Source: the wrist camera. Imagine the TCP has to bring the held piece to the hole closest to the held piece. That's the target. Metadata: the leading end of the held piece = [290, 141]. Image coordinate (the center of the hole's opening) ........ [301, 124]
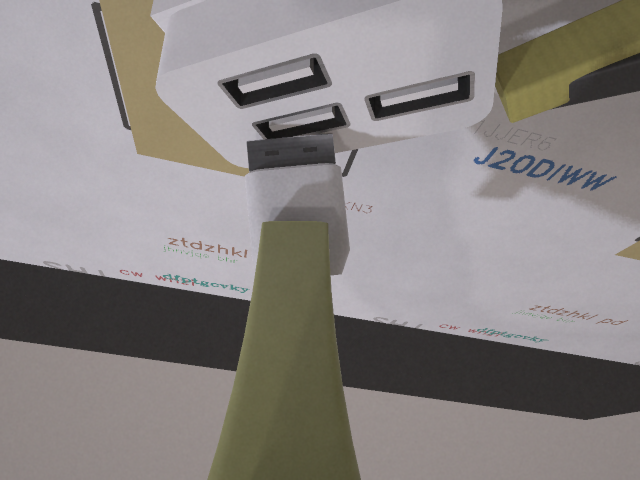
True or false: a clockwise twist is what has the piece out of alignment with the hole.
True

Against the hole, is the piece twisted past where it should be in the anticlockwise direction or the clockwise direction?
clockwise

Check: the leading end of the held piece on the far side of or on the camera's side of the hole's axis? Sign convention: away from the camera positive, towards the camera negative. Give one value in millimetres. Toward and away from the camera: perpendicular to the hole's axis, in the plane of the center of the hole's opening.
3.2

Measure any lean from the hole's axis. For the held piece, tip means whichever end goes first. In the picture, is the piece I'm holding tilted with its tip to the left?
Yes

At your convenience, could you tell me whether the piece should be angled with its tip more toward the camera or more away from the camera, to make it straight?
Away

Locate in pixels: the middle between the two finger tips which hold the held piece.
[297, 237]

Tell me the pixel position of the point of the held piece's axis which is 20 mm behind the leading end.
[297, 216]

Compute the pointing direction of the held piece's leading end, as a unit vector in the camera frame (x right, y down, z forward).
[-0.10, -0.99, 0.08]

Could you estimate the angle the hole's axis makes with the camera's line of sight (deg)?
53 degrees

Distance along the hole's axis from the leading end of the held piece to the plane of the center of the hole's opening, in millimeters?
3.3 mm

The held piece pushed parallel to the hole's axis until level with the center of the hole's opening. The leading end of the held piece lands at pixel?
[290, 131]

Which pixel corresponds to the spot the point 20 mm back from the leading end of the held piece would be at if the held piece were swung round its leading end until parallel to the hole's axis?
[287, 210]

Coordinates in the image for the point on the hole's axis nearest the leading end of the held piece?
[300, 135]
